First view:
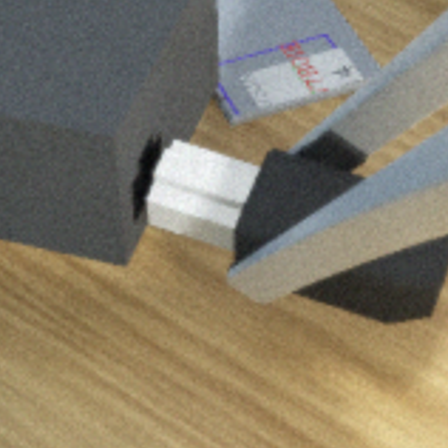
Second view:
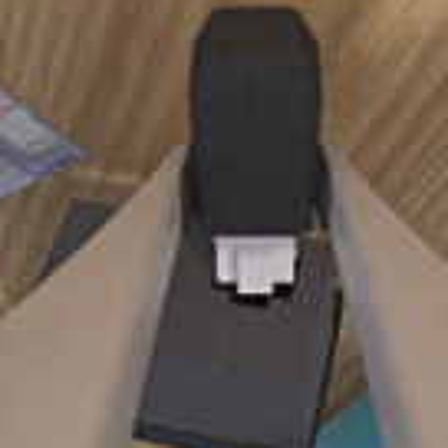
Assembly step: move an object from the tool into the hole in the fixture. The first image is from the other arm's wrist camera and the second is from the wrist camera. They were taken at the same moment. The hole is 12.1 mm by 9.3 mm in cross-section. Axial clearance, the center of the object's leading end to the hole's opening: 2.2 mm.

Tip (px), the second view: (255, 265)
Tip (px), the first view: (160, 181)
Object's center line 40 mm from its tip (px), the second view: (255, 69)
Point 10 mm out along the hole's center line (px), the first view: (208, 190)
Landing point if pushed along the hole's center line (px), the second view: (256, 273)
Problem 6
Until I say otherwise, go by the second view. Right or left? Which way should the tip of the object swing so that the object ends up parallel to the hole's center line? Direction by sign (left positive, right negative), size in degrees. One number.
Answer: -4
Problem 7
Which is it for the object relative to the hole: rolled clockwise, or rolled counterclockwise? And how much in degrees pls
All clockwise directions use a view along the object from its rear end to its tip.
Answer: Counterclockwise, 13°
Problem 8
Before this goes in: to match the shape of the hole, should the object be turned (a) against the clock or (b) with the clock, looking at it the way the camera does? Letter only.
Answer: b
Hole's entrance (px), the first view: (147, 178)
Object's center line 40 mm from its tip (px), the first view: (405, 260)
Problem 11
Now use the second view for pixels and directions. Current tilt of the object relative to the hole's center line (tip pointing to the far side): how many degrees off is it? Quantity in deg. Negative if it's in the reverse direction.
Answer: -5
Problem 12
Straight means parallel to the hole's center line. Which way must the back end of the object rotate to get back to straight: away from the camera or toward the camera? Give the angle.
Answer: Toward the camera, 5°
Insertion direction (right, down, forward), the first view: [-0.95, -0.23, 0.20]
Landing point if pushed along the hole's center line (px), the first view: (147, 178)
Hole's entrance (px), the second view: (256, 273)
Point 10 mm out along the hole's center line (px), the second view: (252, 238)
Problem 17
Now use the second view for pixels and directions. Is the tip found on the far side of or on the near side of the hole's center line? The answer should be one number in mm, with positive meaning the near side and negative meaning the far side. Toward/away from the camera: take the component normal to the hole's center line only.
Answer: -0.1
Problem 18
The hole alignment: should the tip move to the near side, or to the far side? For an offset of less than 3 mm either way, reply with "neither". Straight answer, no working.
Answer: neither
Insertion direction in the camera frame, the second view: [0.06, 0.73, 0.68]
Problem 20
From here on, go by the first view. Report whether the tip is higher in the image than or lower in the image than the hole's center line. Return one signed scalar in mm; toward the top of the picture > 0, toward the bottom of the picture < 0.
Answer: -0.1
